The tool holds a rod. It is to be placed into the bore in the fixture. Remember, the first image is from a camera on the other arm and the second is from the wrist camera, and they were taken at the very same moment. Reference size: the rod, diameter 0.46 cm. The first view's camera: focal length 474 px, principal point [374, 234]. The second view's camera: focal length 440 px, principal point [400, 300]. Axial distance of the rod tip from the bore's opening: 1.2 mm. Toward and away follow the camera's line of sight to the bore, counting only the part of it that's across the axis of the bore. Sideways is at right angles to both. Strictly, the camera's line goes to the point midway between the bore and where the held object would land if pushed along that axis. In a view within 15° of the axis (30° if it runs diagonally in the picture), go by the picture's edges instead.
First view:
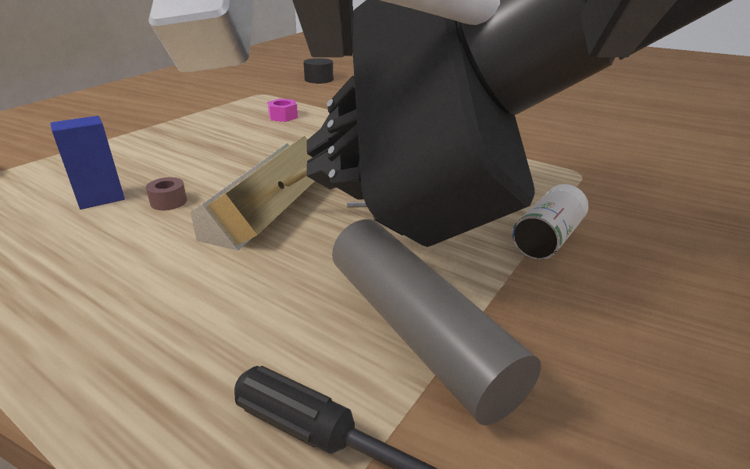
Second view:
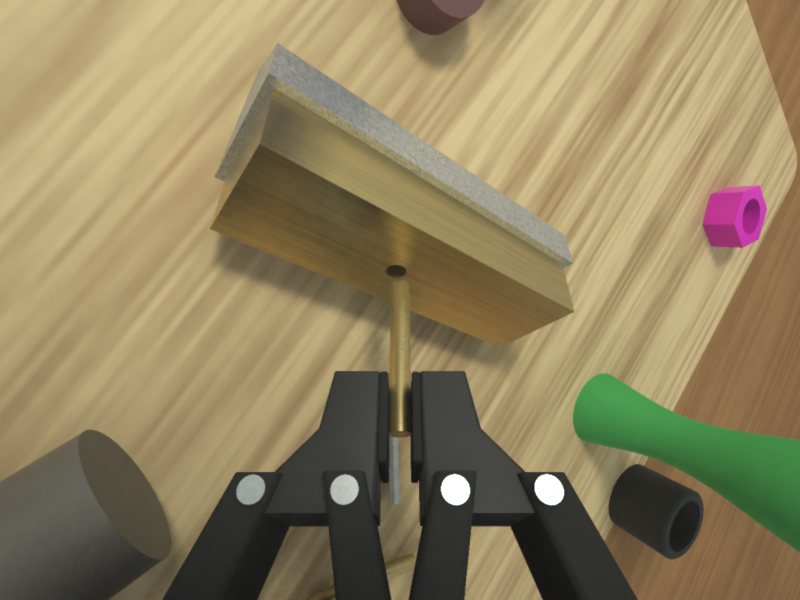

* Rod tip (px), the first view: [285, 184]
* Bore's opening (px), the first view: [281, 185]
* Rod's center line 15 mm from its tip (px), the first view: [302, 173]
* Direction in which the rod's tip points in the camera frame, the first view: [-0.77, 0.35, 0.53]
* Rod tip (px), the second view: [400, 280]
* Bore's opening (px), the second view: [396, 271]
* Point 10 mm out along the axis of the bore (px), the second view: [395, 306]
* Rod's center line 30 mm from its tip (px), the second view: [400, 397]
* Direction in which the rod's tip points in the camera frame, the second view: [0.00, -0.84, 0.55]
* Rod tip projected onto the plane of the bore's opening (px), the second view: [400, 276]
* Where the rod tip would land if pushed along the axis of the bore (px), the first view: [284, 185]

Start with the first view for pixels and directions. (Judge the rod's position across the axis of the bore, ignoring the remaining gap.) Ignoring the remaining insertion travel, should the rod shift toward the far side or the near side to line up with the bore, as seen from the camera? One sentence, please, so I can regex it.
It should shift toward the near side.

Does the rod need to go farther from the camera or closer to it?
Closer to the camera, by 2 mm.

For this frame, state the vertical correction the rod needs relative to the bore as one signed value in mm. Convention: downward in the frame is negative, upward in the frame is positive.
+1 mm

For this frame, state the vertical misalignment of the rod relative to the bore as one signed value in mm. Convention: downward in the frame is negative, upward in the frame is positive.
-1 mm
